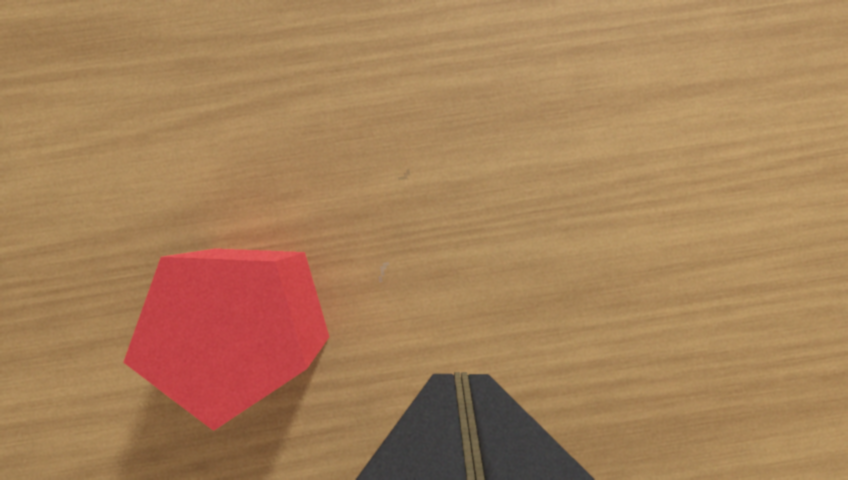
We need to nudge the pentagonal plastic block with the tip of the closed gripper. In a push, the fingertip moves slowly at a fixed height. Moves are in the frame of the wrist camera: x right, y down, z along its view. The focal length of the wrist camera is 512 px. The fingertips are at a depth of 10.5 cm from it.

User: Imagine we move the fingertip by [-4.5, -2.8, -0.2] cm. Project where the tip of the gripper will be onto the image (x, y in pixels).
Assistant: [234, 251]

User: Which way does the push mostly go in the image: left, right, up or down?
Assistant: left

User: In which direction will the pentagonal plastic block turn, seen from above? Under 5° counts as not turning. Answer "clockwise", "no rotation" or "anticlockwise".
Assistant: anticlockwise

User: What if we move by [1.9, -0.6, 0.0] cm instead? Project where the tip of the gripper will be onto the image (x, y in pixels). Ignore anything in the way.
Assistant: [553, 358]

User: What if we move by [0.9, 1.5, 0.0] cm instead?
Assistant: [504, 459]

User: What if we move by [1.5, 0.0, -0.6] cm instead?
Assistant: [540, 397]

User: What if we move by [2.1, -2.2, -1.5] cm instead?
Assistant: [582, 289]

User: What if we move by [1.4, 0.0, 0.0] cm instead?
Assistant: [528, 388]
